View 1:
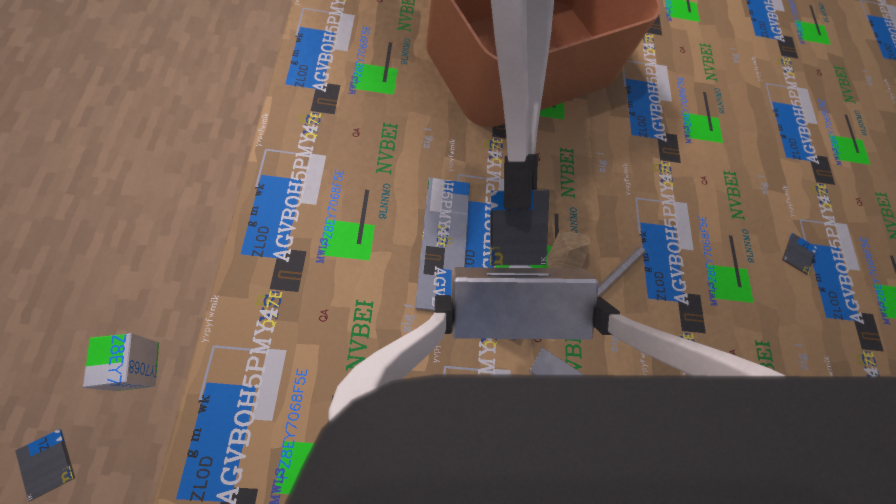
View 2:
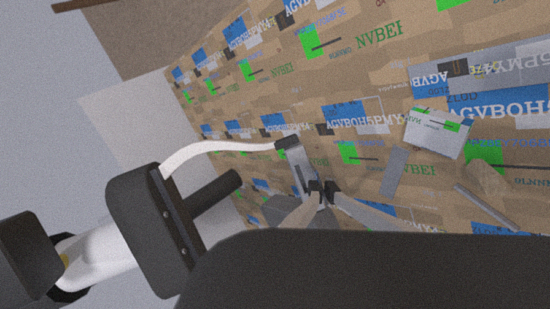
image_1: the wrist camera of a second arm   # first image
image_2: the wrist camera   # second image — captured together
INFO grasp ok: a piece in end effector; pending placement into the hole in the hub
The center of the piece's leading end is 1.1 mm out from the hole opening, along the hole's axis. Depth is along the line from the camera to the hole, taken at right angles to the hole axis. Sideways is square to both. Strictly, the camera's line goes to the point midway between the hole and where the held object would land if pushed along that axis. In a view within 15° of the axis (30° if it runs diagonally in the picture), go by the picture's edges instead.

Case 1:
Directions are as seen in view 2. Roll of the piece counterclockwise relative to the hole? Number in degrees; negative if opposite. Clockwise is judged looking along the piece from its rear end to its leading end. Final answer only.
-1

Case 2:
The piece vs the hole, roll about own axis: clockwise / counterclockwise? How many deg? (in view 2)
Clockwise, 1°

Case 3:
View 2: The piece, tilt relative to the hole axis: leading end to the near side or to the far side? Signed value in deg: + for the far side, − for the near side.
2

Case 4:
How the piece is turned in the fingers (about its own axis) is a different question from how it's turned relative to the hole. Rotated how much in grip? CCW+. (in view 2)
+21°

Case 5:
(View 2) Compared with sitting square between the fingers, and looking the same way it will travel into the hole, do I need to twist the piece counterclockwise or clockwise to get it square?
clockwise

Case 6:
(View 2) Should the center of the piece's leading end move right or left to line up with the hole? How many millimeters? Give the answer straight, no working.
Left, 10.6 mm

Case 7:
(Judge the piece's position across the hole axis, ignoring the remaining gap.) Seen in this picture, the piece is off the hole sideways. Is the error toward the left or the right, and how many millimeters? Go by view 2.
Toward the right, 10.6 mm
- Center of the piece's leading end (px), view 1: (517, 264)
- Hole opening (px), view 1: (518, 274)
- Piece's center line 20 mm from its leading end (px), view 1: (519, 219)
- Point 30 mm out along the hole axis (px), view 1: (523, 201)
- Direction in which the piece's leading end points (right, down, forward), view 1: [0.02, 0.97, 0.26]
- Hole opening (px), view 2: (301, 179)
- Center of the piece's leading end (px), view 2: (315, 176)
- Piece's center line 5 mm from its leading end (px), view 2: (316, 178)
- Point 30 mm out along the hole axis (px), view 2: (307, 192)
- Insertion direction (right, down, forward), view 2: [-0.02, -0.21, 0.98]
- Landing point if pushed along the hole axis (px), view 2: (314, 176)
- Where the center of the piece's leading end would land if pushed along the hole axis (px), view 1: (517, 267)

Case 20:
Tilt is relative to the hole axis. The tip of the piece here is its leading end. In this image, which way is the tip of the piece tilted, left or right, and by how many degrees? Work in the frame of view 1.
Right, 2 degrees
